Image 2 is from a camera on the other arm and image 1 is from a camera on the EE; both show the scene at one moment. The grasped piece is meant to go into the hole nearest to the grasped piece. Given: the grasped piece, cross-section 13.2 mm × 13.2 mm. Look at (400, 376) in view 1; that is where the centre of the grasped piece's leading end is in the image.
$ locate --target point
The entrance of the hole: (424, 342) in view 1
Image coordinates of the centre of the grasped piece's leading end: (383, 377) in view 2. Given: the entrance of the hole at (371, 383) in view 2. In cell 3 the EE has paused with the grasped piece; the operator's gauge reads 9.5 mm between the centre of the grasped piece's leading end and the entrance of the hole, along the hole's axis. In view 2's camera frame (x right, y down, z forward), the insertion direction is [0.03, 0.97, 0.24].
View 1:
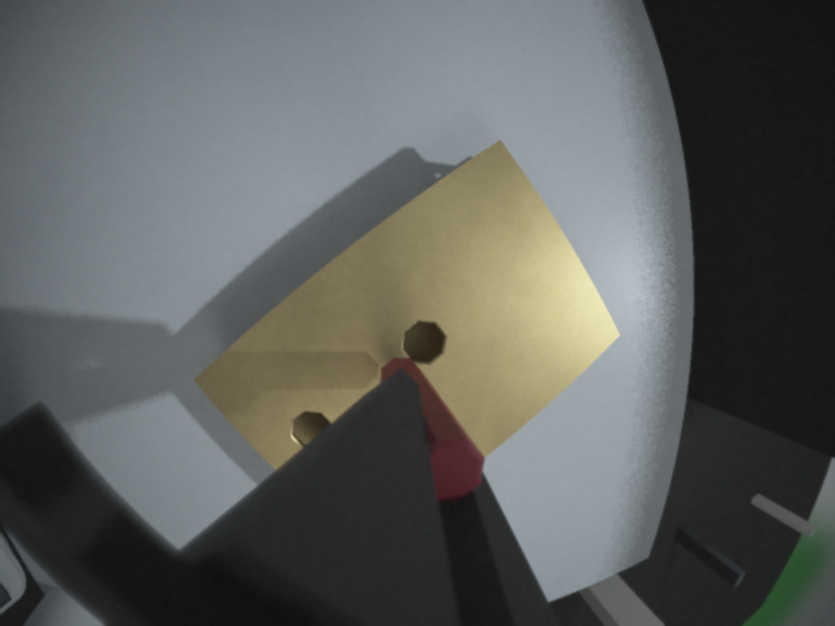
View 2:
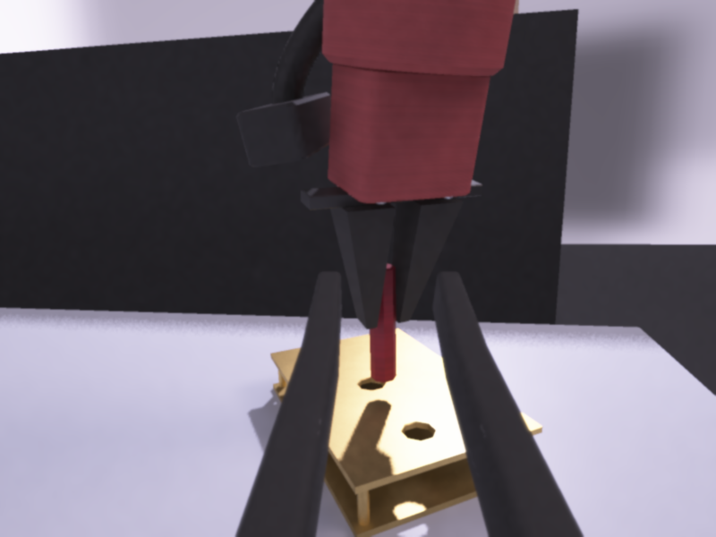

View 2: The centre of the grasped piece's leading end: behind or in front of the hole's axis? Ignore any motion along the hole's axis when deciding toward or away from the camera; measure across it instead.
in front
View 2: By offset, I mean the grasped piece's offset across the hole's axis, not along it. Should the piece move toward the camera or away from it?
away
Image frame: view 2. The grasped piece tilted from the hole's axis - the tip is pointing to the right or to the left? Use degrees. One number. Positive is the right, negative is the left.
0
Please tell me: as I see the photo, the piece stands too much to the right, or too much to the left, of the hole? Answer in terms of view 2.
Too much to the right
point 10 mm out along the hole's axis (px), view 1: (430, 348)
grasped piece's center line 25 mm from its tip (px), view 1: (413, 402)
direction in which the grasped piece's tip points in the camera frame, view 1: [-0.18, -0.12, 0.98]
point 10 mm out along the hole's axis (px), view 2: (371, 367)
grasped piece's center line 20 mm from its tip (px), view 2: (383, 343)
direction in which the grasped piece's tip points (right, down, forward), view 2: [0.03, 0.97, 0.24]
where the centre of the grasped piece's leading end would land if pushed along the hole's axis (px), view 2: (383, 393)
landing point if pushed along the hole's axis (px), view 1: (396, 369)
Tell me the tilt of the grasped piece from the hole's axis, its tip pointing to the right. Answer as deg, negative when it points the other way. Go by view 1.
0
